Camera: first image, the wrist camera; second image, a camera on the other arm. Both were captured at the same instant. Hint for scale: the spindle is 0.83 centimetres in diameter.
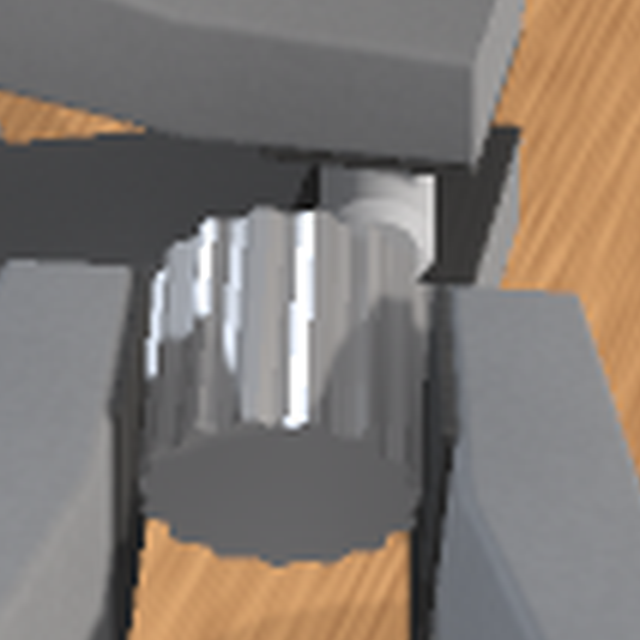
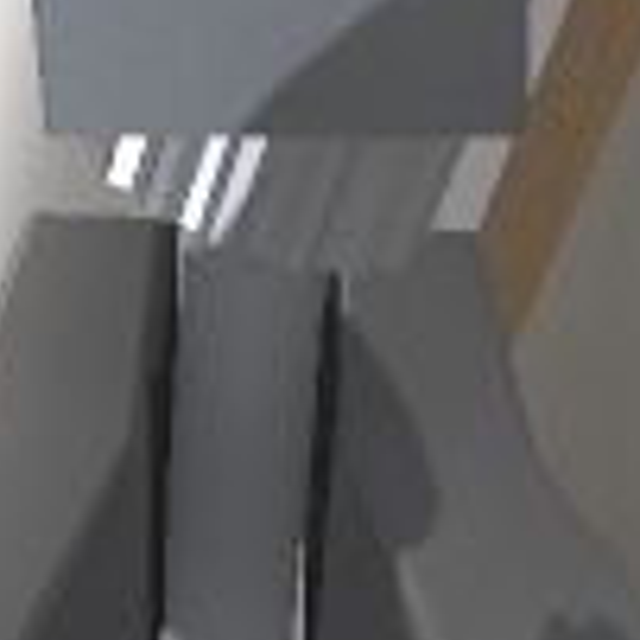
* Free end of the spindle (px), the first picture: (375, 256)
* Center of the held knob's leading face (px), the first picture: (290, 292)
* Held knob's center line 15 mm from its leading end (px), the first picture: (279, 481)
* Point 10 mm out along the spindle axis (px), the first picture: (375, 350)
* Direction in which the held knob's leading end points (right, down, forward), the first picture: [0.05, -0.84, 0.53]
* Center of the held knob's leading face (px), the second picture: (255, 190)
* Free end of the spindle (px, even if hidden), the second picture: (257, 228)
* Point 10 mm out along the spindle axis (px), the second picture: (271, 50)
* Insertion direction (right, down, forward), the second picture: [-0.06, 0.89, 0.45]
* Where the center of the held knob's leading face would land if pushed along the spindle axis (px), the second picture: (249, 266)
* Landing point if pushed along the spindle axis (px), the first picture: (292, 254)
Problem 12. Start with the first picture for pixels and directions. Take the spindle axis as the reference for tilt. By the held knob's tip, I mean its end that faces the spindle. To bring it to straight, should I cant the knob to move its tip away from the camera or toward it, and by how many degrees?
Tip away from the camera, 15°
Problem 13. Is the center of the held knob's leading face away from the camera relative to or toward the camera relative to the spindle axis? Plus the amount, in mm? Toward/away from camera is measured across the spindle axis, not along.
Away, 0.1 mm
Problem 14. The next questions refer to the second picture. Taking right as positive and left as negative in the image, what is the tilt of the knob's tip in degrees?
-15°
